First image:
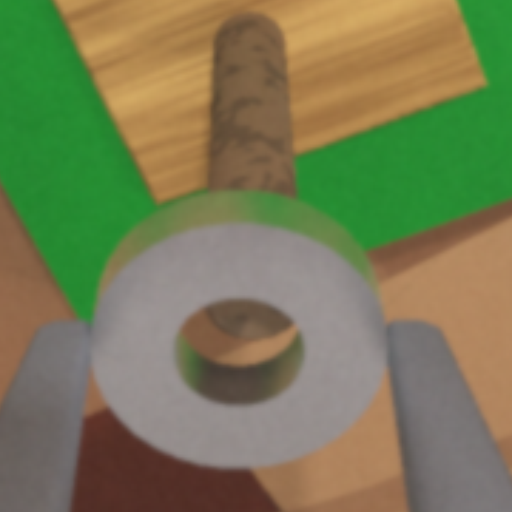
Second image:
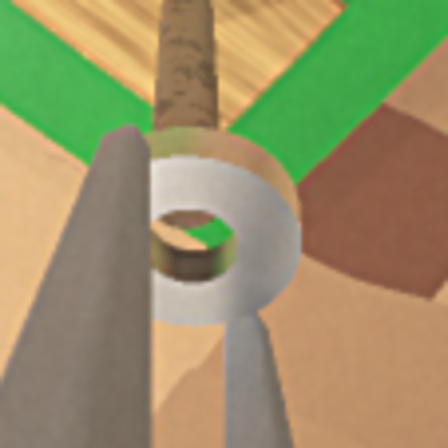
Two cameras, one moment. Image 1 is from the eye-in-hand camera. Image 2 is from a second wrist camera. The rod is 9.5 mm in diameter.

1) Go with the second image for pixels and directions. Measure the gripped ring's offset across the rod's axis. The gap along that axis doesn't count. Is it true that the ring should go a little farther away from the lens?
No
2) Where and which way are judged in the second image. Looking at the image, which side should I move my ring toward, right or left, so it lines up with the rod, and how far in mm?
Left, 1.0 mm
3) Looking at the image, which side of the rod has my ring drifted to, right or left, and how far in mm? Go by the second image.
Right, 1.0 mm
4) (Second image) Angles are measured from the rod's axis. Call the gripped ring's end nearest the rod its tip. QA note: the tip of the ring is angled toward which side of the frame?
Right
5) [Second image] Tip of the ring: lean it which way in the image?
Left
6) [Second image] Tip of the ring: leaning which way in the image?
Right
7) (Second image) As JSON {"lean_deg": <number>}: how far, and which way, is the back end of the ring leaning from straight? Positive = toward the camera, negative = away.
{"lean_deg": -2}
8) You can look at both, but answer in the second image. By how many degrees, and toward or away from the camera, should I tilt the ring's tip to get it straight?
2 degrees, away from the camera.
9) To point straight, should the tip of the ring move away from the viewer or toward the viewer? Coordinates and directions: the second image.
away
